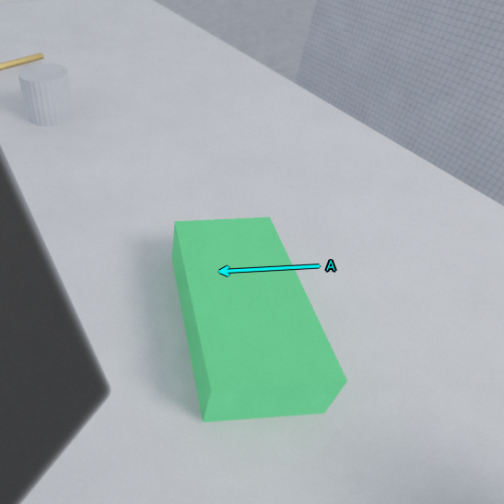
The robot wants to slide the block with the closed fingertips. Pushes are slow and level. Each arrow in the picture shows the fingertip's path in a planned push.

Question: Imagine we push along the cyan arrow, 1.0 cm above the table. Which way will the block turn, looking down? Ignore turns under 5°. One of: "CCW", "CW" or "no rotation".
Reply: CCW
